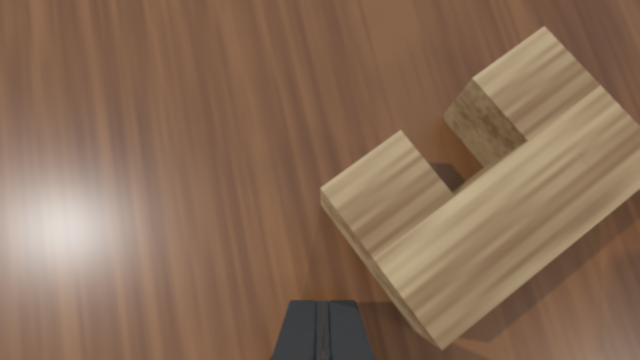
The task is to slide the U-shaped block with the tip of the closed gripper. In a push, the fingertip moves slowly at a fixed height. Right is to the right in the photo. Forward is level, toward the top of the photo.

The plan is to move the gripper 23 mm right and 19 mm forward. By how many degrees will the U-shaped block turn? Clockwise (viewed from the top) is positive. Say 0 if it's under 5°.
0

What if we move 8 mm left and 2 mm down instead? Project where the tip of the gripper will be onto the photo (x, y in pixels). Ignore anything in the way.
[296, 325]
